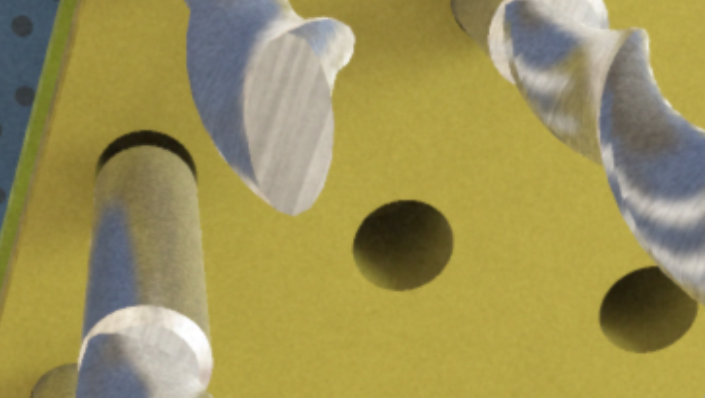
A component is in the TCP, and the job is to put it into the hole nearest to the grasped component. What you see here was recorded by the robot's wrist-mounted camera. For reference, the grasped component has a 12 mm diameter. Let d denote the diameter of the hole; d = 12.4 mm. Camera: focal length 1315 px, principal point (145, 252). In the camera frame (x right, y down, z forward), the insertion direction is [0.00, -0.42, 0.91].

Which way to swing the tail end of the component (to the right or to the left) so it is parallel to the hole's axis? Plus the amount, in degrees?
0°

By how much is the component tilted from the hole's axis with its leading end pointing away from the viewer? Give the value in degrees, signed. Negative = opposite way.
0
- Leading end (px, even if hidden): (145, 190)
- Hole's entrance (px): (145, 178)
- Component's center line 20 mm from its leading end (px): (145, 264)
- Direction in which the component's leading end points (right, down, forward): [0.00, -0.43, 0.90]
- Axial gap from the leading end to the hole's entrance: 4 mm
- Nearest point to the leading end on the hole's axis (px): (145, 190)
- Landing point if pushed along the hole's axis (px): (145, 178)
